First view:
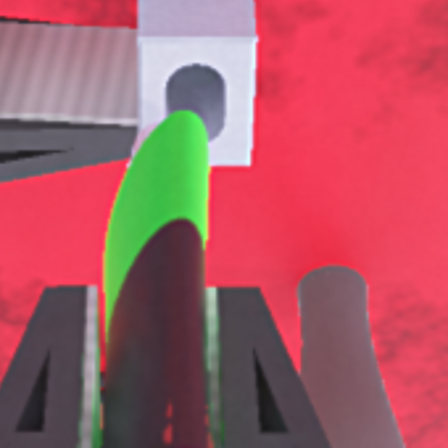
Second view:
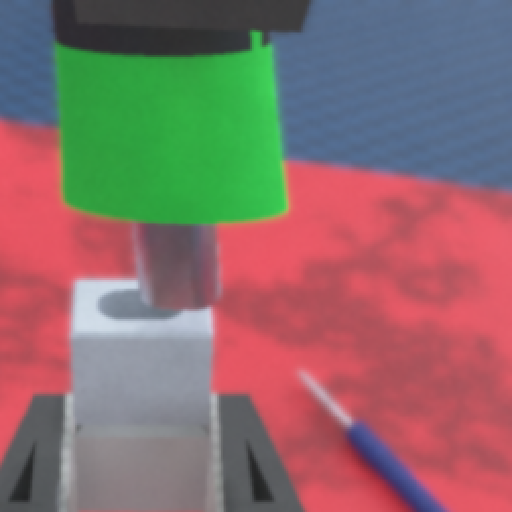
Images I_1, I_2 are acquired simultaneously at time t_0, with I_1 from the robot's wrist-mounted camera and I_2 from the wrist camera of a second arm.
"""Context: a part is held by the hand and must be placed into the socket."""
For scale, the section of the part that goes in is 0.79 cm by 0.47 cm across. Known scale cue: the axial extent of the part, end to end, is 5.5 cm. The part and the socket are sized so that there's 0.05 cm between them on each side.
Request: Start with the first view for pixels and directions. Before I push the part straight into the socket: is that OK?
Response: Not yet. Swing the part's tail end 5° away from the camera, pivoting on its tip. Turn it 15° counterclockwise, as seen from its tail end. Move the part 4 mm right and 4 mm toward the camera. Then slide it straight in.

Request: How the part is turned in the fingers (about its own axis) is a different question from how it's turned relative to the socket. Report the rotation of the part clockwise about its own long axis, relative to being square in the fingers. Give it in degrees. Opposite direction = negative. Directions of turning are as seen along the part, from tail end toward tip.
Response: 15
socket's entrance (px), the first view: (195, 105)
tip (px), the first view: (156, 157)
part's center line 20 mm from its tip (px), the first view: (154, 279)
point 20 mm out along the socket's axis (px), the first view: (199, 237)
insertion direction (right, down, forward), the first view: [0.02, -0.66, 0.75]
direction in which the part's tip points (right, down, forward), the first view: [0.03, -0.59, 0.80]
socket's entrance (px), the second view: (141, 304)
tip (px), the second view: (179, 296)
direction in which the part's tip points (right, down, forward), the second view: [0.08, 0.77, 0.64]
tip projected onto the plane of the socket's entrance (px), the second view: (179, 324)
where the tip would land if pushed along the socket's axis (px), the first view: (156, 138)
